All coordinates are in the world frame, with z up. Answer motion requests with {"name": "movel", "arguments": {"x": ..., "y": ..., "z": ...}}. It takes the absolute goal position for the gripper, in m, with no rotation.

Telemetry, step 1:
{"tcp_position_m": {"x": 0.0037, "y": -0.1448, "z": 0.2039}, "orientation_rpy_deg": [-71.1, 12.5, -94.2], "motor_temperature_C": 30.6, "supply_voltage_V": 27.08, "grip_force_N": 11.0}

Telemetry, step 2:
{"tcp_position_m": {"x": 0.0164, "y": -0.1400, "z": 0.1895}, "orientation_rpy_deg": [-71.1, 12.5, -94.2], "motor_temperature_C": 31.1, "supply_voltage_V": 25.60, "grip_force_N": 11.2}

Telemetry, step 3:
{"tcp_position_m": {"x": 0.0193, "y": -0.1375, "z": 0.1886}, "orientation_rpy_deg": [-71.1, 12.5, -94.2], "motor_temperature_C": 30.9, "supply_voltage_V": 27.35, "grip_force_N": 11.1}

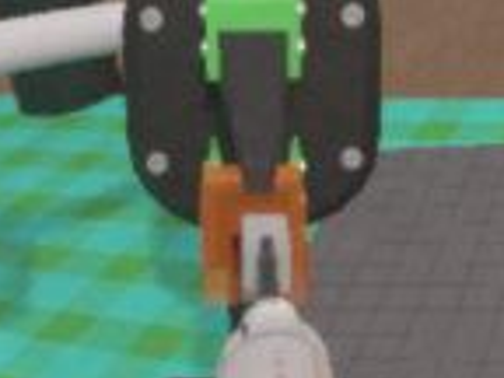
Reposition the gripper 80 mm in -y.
{"name": "movel", "arguments": {"x": 0.0193, "y": -0.2175, "z": 0.1886}}
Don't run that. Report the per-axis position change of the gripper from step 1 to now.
{"x": 0.0156, "y": 0.0073, "z": -0.0153}
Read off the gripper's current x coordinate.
0.0193 m
